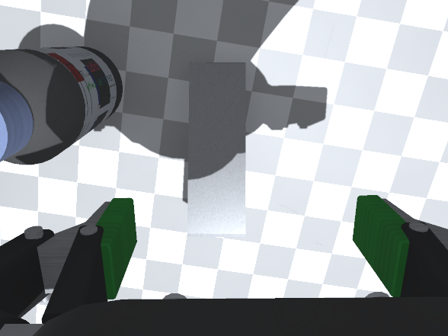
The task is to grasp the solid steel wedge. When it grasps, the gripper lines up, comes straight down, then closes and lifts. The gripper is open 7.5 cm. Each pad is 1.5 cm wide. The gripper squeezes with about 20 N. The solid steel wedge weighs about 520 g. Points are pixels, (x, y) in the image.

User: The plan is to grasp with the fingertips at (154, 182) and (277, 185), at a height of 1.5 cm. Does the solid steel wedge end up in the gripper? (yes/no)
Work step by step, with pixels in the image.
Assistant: Way in: clear.
The fingers overlap it by 1.9 cm from their tips.
Width at the pads: 3.2 cm
Once gripped, the pads press on it head-on.
Weight: about 520 g
Center of mass: (216, 165), 1.1 cm horizontally from the middle of where it's gripped
The pads can hold that.
Answer: yes
